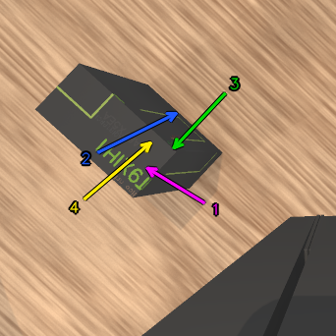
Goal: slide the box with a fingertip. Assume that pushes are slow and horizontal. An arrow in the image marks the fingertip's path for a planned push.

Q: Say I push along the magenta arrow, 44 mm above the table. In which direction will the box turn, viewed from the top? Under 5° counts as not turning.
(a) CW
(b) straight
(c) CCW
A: a
